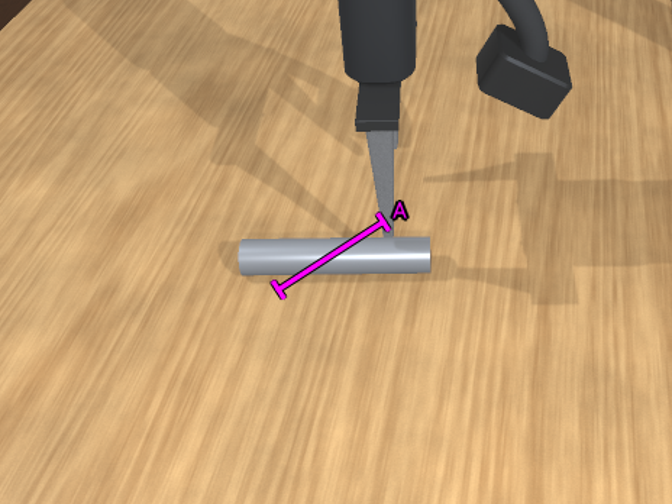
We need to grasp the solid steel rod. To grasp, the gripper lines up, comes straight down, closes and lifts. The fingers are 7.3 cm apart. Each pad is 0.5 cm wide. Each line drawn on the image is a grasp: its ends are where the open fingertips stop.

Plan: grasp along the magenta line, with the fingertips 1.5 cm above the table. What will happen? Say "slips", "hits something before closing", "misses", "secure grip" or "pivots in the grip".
slips
